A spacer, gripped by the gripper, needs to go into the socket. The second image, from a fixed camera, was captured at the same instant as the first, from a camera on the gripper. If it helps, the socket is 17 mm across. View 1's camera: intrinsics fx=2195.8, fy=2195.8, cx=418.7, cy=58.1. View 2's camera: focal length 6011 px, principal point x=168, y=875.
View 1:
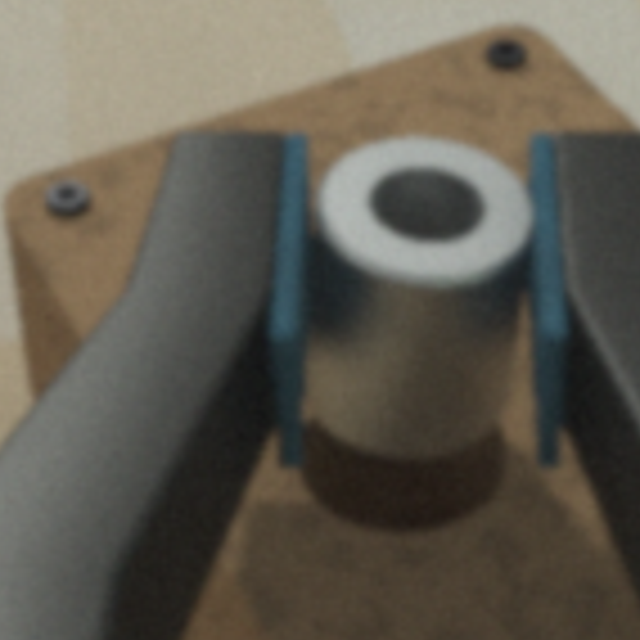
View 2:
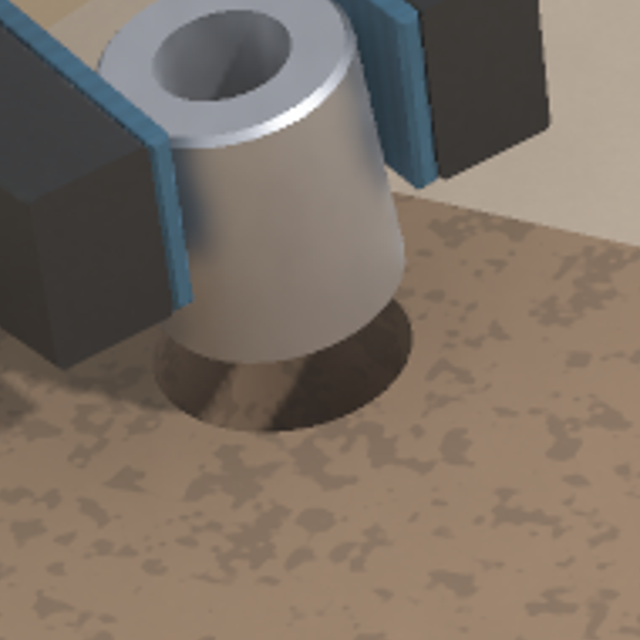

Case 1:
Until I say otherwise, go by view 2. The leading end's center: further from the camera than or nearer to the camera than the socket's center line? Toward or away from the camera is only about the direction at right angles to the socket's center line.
nearer

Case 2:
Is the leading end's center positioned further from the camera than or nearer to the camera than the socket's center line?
nearer

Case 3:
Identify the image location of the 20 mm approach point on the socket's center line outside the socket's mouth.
x=246, y=98

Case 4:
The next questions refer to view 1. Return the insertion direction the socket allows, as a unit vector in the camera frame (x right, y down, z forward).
[0.00, 0.81, 0.59]

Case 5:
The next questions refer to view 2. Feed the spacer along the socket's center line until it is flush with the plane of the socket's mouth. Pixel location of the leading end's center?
x=290, y=359

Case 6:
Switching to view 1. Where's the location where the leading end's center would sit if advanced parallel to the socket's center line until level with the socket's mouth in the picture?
x=405, y=441

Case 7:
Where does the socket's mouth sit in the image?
x=402, y=452

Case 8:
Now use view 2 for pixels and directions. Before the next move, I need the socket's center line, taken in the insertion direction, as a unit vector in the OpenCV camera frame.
[0.12, 0.72, 0.68]

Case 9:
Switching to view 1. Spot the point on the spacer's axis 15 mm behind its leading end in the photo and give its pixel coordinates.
x=423, y=236

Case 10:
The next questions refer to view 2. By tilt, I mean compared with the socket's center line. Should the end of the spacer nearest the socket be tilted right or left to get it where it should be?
left

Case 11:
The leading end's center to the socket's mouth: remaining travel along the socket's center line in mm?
6.8 mm

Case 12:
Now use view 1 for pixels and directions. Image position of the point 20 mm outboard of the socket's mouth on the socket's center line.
x=401, y=263

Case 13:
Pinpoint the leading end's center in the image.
x=405, y=380

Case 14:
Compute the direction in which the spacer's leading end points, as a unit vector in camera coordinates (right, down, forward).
[-0.09, 0.80, 0.59]

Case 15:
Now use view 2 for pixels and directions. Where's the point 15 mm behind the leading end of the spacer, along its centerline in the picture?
x=231, y=94

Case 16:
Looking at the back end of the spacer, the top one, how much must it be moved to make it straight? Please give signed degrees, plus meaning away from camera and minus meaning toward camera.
+2°

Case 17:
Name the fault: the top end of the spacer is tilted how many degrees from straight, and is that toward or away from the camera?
2 degrees toward the camera

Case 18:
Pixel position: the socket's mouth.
x=282, y=349

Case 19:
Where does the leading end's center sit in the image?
x=278, y=276

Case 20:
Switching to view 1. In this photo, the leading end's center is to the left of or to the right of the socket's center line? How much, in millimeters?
right, 0.2 mm

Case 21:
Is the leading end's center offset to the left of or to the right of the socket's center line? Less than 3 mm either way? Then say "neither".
neither

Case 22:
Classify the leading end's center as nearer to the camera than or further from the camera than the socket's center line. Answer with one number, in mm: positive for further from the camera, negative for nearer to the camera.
1.2

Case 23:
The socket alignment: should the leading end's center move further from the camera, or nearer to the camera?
nearer
